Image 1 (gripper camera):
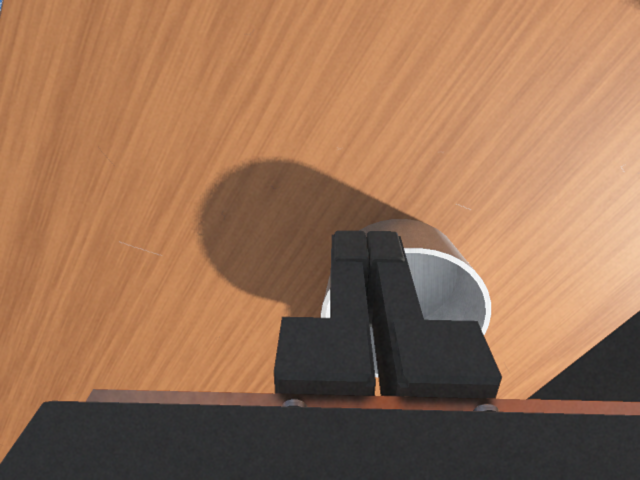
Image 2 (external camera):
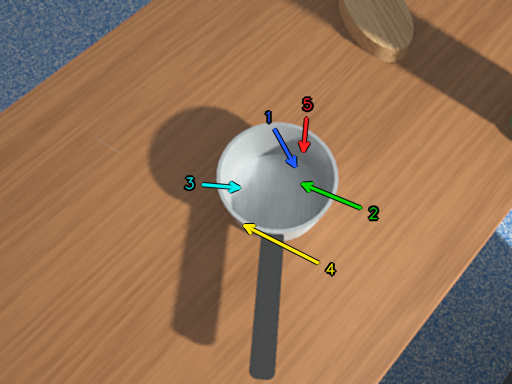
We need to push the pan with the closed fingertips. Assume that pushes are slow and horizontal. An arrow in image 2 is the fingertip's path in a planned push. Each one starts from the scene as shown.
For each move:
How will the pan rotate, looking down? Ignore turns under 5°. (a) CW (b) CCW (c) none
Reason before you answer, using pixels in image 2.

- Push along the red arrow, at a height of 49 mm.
Center of mass: (275, 196)
Path: (306, 118) to (303, 150)
Looking along the push, its line passes 23 mm left of the center of mass.
Pushing on the left turns it clockwise.
Answer: a

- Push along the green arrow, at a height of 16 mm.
Center of mass: (275, 196)
Path: (360, 207) to (303, 184)
Looking along the push, its line passes 27 mm right of the center of mass.
Pushing on the right turns it counterclockwise.
Answer: b
